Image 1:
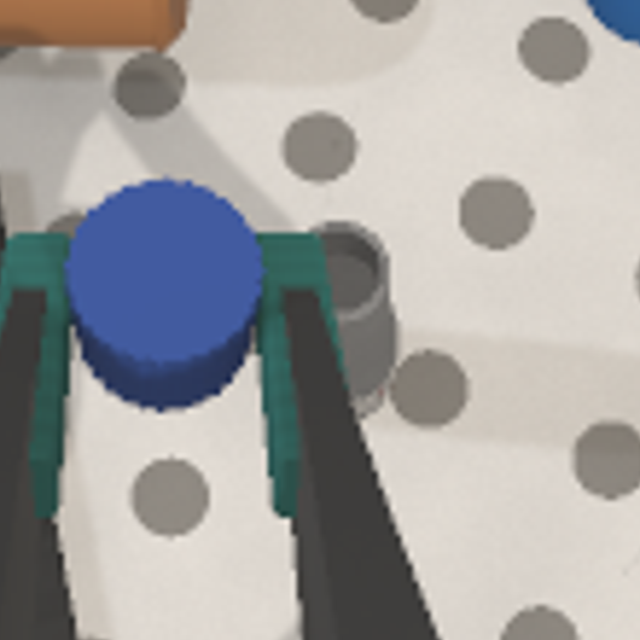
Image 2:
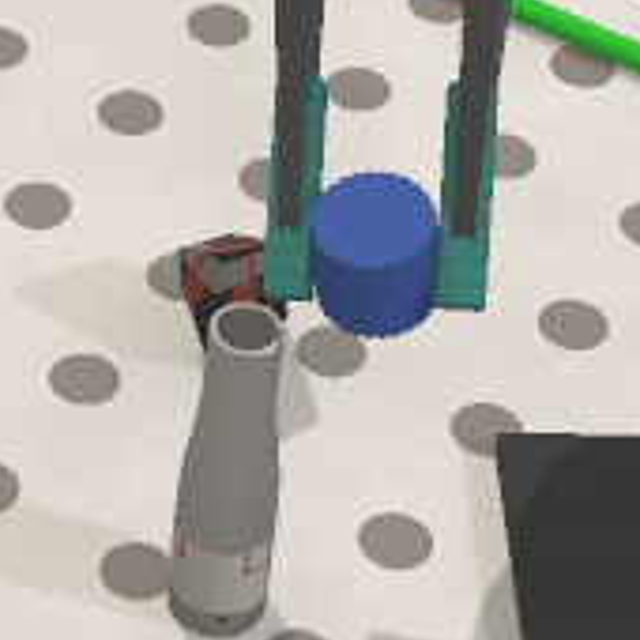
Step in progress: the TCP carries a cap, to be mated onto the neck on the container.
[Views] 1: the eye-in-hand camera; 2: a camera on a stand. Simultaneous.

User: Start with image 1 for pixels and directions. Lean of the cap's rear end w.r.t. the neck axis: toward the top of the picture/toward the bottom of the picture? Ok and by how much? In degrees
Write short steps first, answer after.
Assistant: Bottom at (164, 327)
10 mm back along its center line: (164, 288)
If it were straight, that would be at (148, 303)
The difference has a component of 14.3 px toward the top of the picture
At about 11.45 px/mm, that's 14.3 / 11.45 = 1.2 mm
Its rear end leans asin(1.2 / 10) = 7° that way, so its bottom points toward the bottom of the picture
Answer: Up, 7 degrees

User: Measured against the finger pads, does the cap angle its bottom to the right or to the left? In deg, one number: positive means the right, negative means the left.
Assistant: 0

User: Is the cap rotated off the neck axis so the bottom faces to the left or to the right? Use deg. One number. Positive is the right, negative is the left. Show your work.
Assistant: Bottom at (164, 327)
10 mm back along its center line: (164, 288)
If it were straight, that would be at (148, 303)
The difference has a component of 15.6 px to the right
At about 11.67 px/mm, that's 15.6 / 11.67 = 1.3 mm
Its rear end leans asin(1.3 / 10) = 7° that way, so its bottom points to the left
Answer: -7

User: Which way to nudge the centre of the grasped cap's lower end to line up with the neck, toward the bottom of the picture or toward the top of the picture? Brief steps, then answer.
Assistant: Bottom at (164, 327), neck at (339, 270)
Gap along the axis ≈ 4.8 mm
Pushed straight on, it lands at (171, 337)
Its miss has a component of 62.1 px toward the bottom of the picture
Scale that way ≈ 10.18 px/mm
Offset = 62.1 / 10.18 = 6.1 mm
Answer: Up
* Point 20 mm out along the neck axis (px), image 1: (337, 209)
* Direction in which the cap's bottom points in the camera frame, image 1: [-0.01, 0.40, 0.92]
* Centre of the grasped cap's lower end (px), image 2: (378, 290)
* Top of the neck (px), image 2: (246, 328)
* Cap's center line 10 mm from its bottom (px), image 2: (374, 242)
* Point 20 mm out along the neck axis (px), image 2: (259, 220)
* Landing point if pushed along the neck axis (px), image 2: (374, 315)
